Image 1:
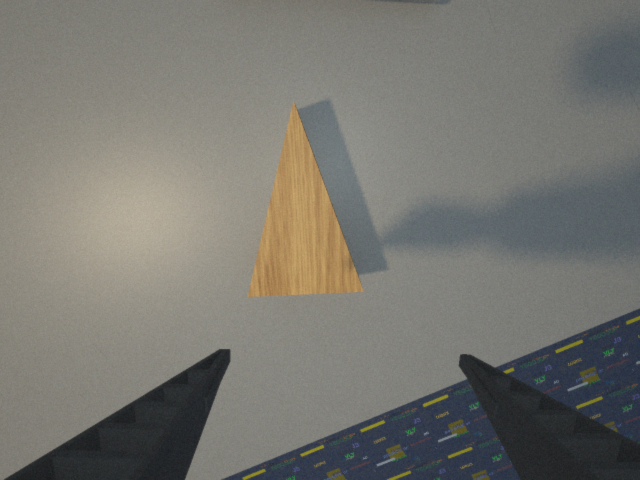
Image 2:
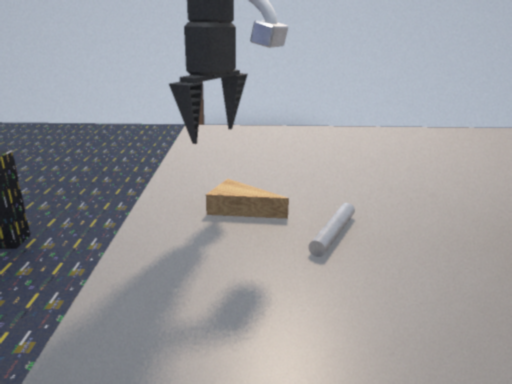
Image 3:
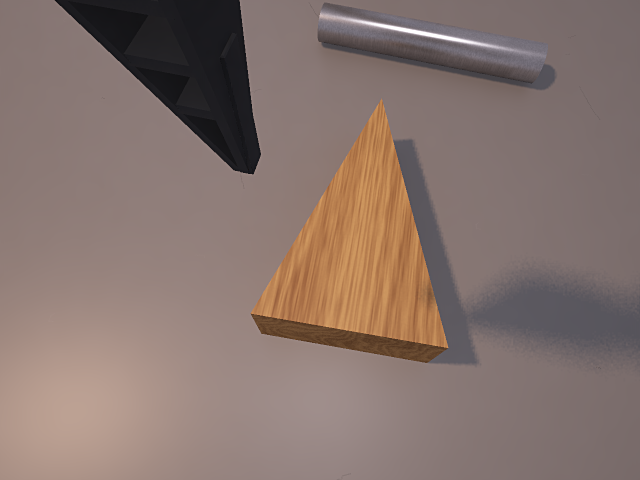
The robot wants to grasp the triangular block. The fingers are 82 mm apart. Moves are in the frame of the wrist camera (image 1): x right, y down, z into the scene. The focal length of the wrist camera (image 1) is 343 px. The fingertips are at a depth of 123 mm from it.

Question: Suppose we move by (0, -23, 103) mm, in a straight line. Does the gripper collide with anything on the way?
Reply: Yes
